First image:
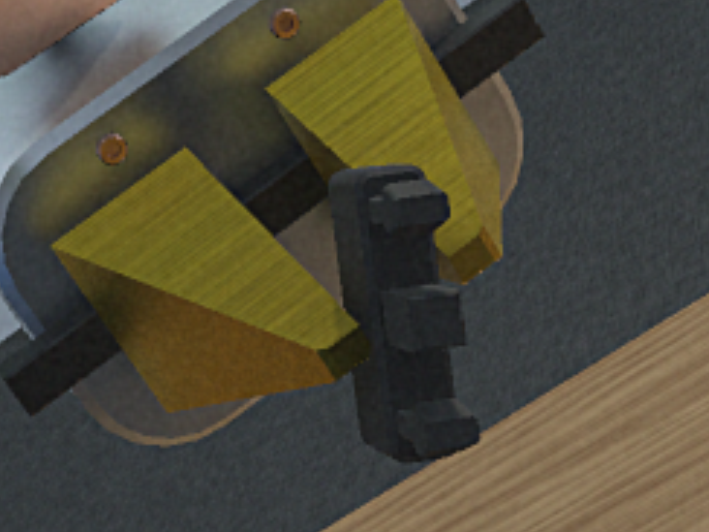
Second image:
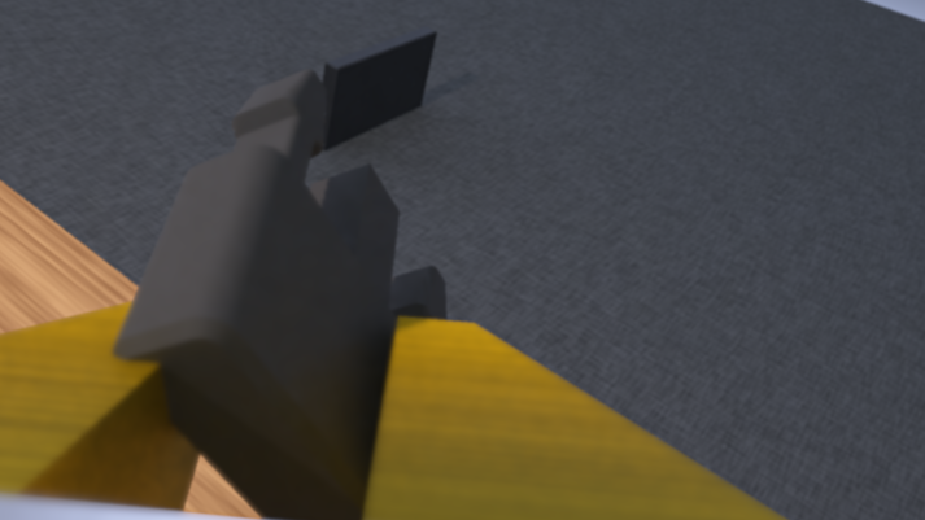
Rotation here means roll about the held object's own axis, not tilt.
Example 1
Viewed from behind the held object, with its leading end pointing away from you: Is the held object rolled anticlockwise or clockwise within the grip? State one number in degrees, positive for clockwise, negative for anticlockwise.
-29
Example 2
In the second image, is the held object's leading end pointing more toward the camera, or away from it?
Away
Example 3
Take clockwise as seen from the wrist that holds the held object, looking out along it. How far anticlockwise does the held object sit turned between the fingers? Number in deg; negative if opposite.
+29
